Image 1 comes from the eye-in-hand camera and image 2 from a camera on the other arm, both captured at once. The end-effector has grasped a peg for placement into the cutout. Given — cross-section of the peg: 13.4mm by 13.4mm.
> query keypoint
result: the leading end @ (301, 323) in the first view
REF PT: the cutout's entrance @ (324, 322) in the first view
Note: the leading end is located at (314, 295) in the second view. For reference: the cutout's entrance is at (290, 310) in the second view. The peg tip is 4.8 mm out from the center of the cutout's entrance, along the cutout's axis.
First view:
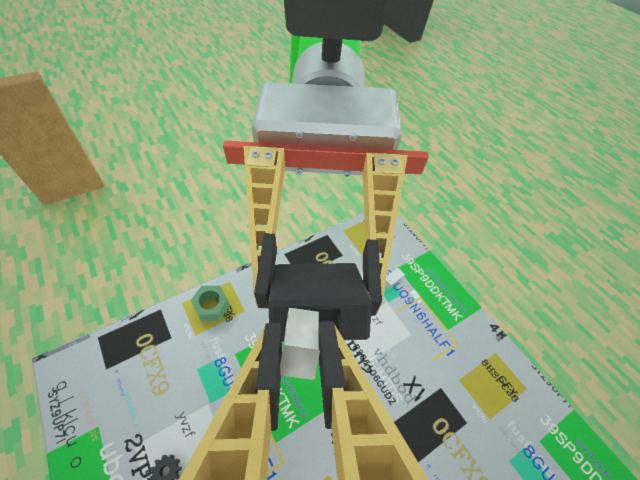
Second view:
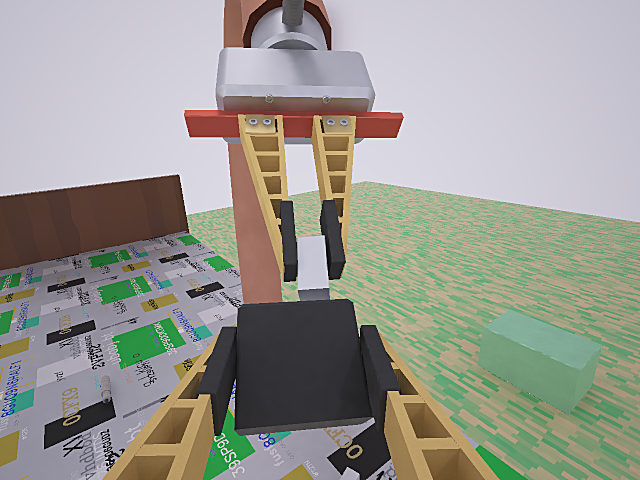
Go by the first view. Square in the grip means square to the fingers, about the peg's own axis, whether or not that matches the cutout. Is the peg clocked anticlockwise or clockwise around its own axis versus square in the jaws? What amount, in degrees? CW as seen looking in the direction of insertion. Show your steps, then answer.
Across its leading end, its midline runs from (286, 320) to (316, 325)
Square in the fingers, that would run from (286, 323) to (317, 323)
So it's rolled about 9° clockwise
Answer: clockwise, 9 degrees
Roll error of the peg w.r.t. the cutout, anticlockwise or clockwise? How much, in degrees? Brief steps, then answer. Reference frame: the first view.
Across its leading end, its midline runs from (286, 320) to (316, 325)
Matched to the cutout, that would run from (286, 323) to (317, 323)
So it's rolled about 9° clockwise
Answer: clockwise, 9 degrees
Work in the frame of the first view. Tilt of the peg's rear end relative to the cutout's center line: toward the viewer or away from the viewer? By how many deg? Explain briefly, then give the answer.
If it were straight, the peg would be seen about 32° from end-on
It's seen about 32° from end-on
Its rear end leans 32 - 32 = 0°
Answer: 0 degrees
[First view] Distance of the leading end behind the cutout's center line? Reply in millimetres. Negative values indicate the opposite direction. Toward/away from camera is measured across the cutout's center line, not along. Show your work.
The first view: leading end at (301, 323), cutout at (324, 322)
The second view: leading end at (314, 295), cutout at (290, 310)
Let g be the gap along the axis, d the offset away from the first view's camera, and s the offset to the right in the first view
s ≈ -10.3 mm
In the first view it looks -1.2 mm out along the axis: 0.53 g + 0.85 d + 0.05 s = -1.2
In the second view it looks 5.3 mm out along the axis: 0.92 g - 0.38 d + 0.05 s = 5.3
Solving: g = 4.8 mm, d = -3.8 mm
Answer: -3.8
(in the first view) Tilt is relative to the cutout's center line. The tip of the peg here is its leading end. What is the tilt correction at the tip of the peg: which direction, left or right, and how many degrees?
Left, 3°
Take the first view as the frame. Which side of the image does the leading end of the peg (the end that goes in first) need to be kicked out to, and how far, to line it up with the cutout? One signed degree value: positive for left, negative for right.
3°
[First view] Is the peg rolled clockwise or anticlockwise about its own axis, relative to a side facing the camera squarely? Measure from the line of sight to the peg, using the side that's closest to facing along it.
clockwise
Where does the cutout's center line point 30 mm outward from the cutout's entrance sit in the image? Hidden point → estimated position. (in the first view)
(330, 365)
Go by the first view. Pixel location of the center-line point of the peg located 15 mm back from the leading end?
(300, 343)
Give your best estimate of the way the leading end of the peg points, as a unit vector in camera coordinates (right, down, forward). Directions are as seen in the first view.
[0.02, -0.31, 0.95]
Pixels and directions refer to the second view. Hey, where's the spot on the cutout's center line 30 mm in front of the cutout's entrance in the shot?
(286, 251)
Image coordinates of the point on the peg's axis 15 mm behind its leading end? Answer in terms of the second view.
(312, 265)
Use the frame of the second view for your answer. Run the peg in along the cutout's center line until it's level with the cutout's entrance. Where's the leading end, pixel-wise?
(315, 305)
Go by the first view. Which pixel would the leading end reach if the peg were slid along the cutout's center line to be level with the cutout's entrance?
(301, 317)
